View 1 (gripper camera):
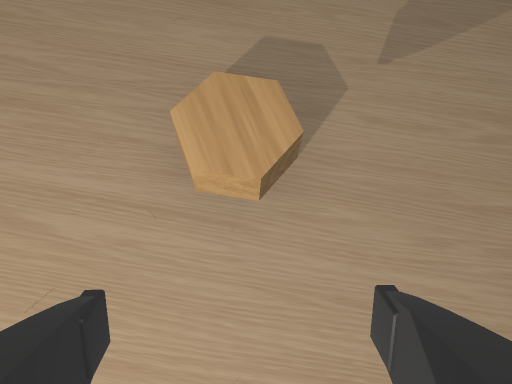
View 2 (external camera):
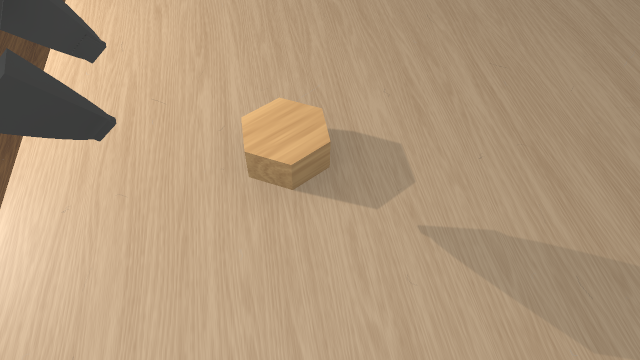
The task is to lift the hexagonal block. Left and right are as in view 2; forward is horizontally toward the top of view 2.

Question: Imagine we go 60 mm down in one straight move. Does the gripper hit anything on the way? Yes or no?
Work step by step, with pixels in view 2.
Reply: Path of the gripper's tip: (103, 88) to (130, 151)
Height above the table: 110 mm to 50 mm
Nothing is in the way.
Answer: No
